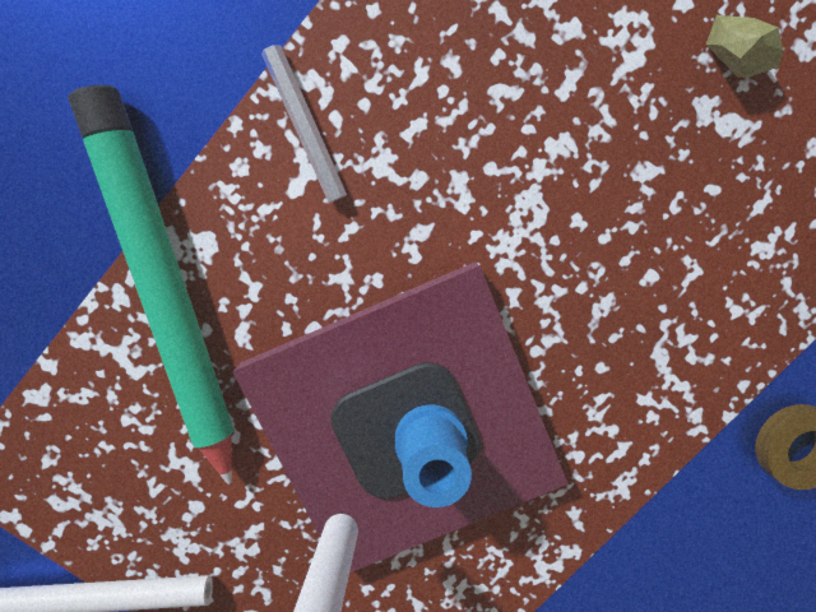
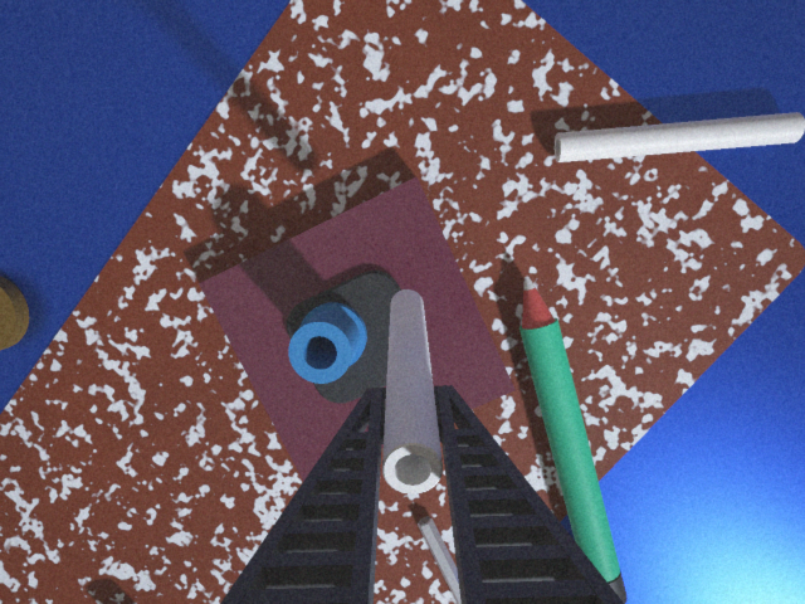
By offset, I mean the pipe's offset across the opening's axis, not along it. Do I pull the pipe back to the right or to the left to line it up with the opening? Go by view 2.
left

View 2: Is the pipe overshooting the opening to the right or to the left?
right

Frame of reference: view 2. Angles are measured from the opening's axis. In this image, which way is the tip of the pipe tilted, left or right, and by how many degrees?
Left, 3 degrees

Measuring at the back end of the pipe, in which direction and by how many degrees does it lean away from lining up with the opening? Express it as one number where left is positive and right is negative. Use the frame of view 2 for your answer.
-3°

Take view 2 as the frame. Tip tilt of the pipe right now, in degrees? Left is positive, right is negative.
+3°

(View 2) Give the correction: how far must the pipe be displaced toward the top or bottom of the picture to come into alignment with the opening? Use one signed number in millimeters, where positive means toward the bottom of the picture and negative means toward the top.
+16.4 mm

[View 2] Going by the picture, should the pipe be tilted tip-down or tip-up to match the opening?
tip-down

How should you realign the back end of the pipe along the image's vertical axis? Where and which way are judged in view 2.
Tilt it up

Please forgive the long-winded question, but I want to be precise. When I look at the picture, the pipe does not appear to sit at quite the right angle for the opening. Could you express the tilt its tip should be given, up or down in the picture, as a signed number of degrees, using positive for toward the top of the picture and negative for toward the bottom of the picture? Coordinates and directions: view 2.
-10°
